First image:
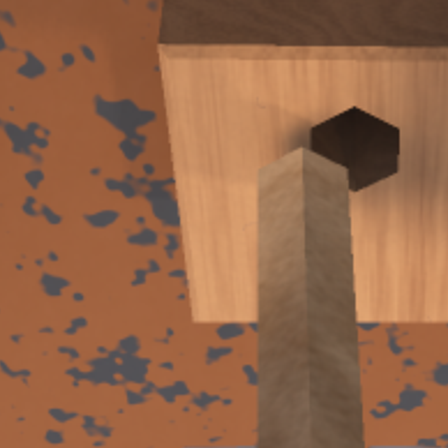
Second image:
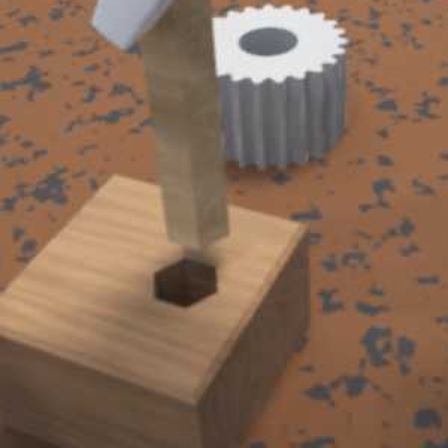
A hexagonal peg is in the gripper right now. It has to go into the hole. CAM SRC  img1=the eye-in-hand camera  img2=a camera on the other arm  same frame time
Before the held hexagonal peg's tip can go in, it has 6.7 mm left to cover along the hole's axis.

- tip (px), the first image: [303, 190]
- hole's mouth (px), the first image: [355, 150]
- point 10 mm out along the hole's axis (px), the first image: [356, 211]
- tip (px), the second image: [198, 225]
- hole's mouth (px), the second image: [185, 282]
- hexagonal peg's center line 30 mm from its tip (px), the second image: [179, 52]
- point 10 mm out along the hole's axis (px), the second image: [178, 231]
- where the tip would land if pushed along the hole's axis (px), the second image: [202, 259]
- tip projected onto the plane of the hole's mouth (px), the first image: [304, 150]

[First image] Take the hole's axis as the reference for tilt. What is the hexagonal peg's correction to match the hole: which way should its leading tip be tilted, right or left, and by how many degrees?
Right, 2 degrees

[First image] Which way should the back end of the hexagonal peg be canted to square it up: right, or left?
It should be canted left.

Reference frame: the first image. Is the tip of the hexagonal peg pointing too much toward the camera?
No

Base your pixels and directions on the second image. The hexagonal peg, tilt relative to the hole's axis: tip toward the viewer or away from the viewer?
away
